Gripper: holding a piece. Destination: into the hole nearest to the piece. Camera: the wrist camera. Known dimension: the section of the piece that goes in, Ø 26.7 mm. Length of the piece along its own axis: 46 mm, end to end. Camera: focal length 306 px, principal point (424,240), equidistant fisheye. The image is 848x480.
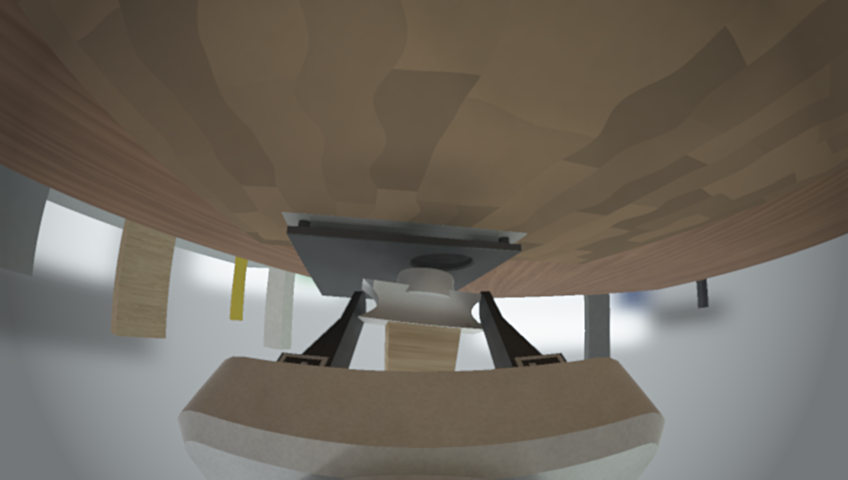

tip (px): (425,276)
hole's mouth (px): (441,263)
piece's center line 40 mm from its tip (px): (419,361)
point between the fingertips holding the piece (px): (422,301)
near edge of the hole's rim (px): (442,253)
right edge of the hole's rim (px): (472,262)
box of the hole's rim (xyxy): [410, 253, 472, 271]
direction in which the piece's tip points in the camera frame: [0.07, -0.91, 0.40]
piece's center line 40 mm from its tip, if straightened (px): (425,361)
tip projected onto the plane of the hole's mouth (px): (425,264)
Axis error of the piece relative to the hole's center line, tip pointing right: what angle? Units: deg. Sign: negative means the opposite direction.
4
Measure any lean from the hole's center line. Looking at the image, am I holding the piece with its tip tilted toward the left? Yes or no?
No
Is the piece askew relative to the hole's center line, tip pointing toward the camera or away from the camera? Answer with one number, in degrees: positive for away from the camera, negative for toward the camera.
4
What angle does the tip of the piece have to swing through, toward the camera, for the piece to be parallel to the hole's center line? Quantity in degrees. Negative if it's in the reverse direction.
4
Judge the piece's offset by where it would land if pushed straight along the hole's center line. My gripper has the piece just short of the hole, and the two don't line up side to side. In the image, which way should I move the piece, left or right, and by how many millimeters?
Right, 7.6 mm
